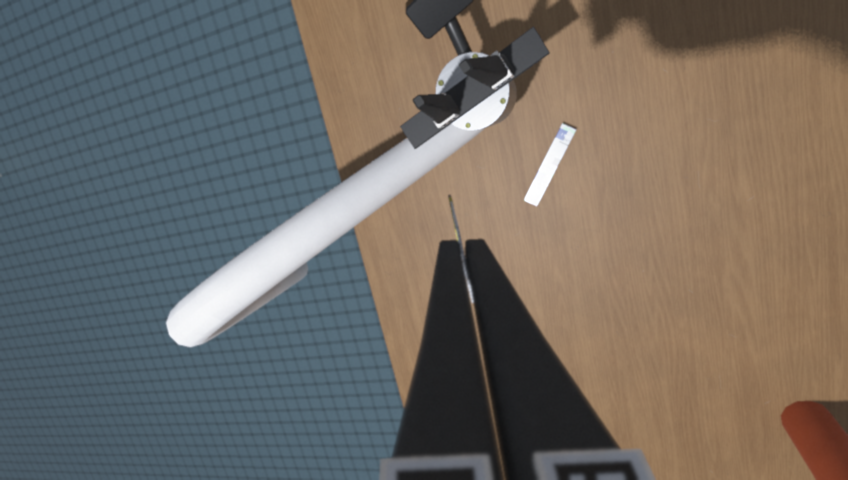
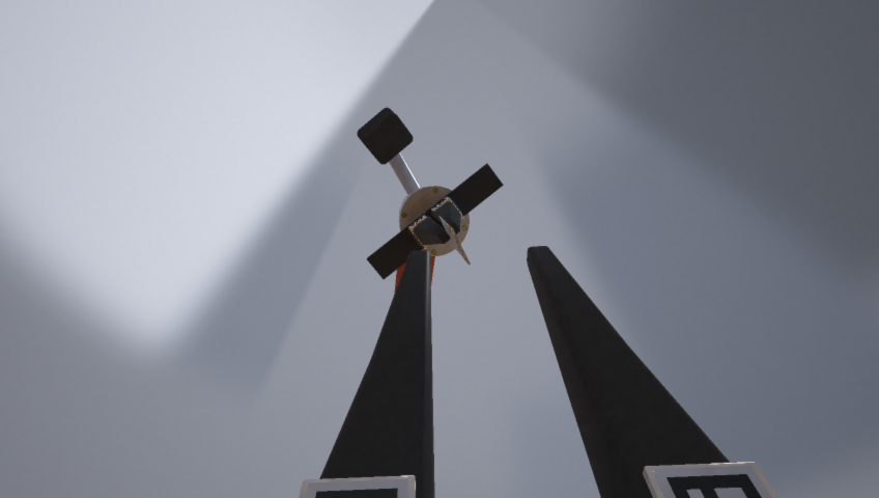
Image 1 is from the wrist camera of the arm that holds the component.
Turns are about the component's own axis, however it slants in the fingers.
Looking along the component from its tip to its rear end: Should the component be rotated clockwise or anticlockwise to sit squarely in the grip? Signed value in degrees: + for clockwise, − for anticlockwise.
-11

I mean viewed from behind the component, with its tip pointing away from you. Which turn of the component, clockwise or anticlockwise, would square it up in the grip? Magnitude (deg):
11° clockwise
